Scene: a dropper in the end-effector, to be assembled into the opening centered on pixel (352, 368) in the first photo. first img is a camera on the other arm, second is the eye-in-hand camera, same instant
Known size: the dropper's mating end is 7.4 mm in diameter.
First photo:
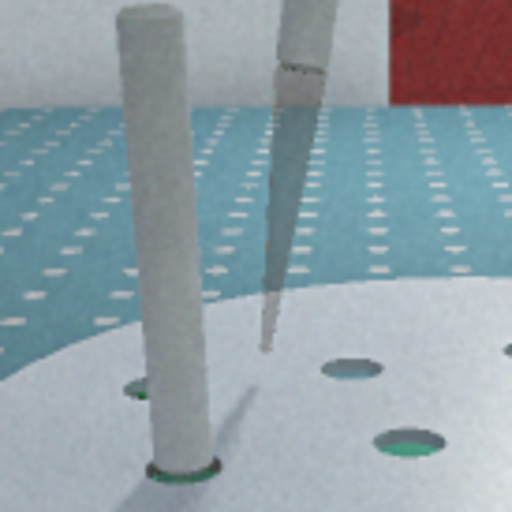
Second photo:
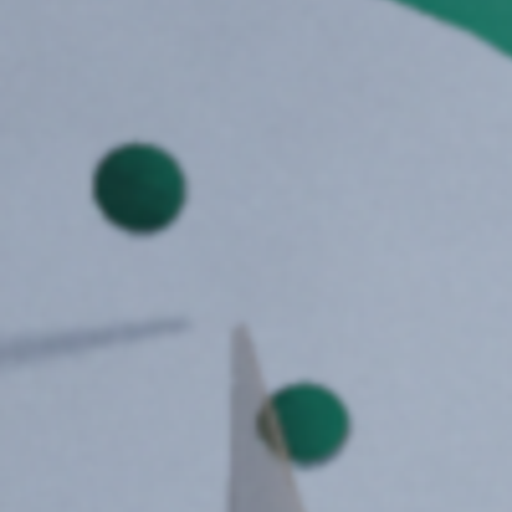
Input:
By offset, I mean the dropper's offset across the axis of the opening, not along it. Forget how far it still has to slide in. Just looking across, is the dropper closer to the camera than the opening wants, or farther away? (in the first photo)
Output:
closer

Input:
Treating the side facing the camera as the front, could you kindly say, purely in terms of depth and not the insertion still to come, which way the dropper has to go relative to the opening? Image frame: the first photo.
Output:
Toward the back

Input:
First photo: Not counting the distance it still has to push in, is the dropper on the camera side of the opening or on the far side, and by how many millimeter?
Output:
On the camera side, 1.8 mm.

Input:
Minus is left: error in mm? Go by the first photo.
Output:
-13.7 mm

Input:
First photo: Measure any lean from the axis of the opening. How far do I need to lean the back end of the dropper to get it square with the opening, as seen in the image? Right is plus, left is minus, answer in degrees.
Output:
-9°

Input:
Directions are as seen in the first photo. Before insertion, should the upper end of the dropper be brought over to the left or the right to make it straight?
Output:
left
